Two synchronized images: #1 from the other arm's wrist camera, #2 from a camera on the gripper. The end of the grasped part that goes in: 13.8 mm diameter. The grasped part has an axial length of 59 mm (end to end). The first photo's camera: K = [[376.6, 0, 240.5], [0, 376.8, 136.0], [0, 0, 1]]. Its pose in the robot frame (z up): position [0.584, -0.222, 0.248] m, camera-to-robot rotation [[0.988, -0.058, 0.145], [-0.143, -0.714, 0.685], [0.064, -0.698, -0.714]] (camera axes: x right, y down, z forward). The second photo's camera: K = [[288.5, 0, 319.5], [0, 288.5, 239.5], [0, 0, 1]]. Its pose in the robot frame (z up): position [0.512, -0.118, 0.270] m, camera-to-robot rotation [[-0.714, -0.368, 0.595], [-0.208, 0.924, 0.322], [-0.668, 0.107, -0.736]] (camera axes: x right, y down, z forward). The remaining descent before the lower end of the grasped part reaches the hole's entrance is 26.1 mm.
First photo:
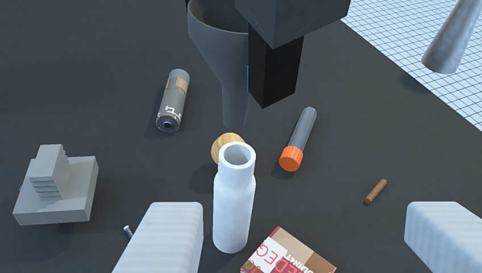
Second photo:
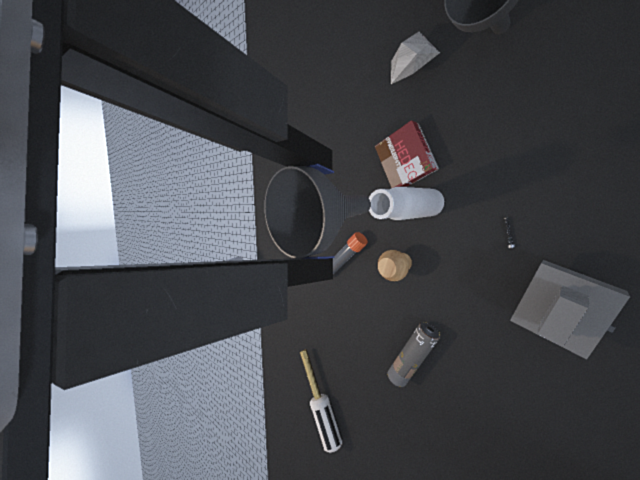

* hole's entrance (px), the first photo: (237,154)
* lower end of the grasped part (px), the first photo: (234,122)
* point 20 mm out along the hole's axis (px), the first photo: (239,129)
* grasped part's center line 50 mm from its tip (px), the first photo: (241,29)
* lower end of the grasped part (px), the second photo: (363,204)
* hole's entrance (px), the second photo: (380,204)
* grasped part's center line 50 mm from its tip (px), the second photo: (305,211)
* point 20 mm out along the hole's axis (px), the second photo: (364,204)
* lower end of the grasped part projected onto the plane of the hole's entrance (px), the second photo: (384,203)
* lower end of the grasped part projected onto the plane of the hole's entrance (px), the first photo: (231,156)
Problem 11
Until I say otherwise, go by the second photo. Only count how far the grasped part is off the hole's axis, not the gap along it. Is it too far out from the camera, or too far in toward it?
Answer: Too far in toward the camera, 4 mm.
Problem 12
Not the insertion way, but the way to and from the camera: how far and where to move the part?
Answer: 4 mm farther from the camera
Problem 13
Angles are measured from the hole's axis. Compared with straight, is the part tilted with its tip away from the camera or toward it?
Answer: It's tilted with its tip toward the camera.
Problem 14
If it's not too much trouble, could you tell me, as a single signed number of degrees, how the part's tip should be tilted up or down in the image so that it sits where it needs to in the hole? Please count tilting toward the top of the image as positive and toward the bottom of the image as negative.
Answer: -3°
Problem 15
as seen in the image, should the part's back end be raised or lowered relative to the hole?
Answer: it should be raised.
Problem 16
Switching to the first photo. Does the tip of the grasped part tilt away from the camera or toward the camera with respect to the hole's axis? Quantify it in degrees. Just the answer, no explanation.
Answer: toward, 4°
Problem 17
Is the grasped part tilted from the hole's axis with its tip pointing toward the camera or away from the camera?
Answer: toward
